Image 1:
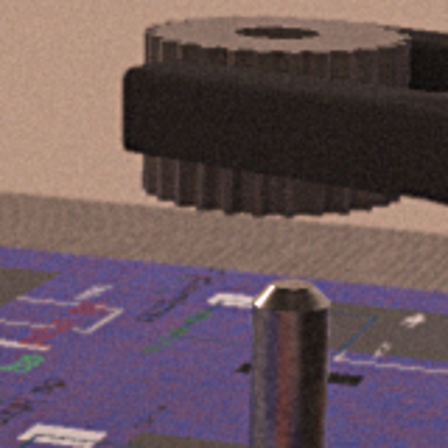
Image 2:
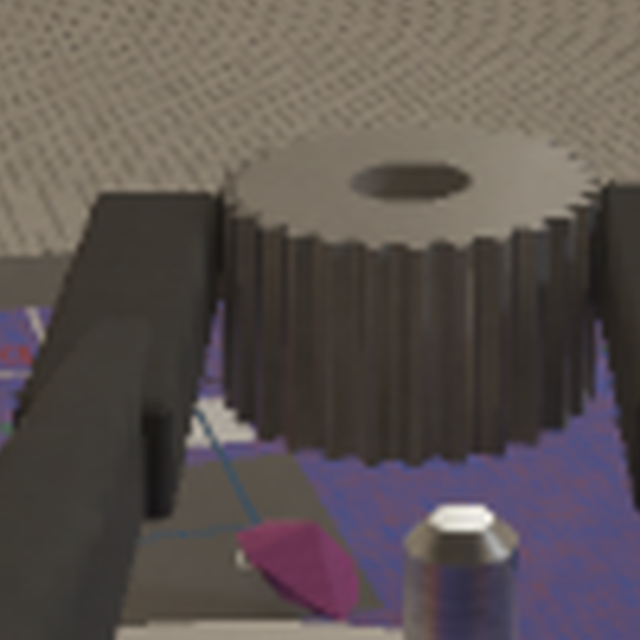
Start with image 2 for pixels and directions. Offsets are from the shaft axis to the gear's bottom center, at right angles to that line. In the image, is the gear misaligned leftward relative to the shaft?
Yes
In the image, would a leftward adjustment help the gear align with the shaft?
No
